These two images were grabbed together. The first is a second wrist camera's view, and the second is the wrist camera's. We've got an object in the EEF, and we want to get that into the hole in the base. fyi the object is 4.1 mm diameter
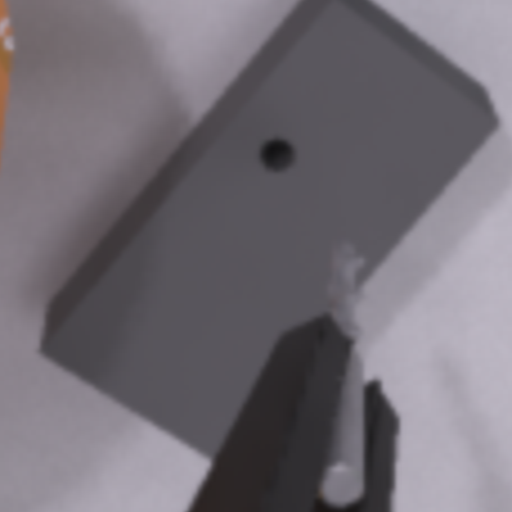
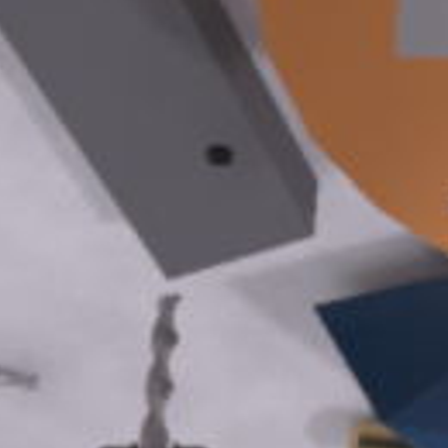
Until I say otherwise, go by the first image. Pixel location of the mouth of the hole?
(277, 155)
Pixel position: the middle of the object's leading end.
(347, 252)
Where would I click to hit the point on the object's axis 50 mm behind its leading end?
(341, 452)
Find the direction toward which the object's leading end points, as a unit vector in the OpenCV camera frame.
[-0.16, -0.30, 0.94]
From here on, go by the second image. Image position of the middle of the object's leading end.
(169, 299)
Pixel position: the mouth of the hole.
(219, 155)
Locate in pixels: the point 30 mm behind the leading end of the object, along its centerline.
(154, 442)
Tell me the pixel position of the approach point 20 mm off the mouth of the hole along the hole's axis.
(205, 234)
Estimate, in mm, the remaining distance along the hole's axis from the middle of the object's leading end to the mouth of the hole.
28.6 mm
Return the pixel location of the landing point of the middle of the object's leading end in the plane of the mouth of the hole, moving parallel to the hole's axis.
(191, 182)
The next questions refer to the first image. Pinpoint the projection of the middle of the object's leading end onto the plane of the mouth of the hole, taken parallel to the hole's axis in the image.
(333, 165)
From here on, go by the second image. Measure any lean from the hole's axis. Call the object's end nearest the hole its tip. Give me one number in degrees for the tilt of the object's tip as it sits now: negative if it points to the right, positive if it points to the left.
+3°
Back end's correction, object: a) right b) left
b
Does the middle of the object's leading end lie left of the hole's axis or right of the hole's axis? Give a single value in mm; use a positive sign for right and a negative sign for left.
-3.6
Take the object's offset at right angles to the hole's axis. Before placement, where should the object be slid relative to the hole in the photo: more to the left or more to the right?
It should be slid more to the right.
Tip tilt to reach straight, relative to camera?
4° toward the camera.
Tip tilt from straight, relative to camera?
4° away from the camera.
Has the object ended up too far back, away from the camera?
Yes
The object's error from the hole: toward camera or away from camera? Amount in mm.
Away from camera, 6.4 mm.
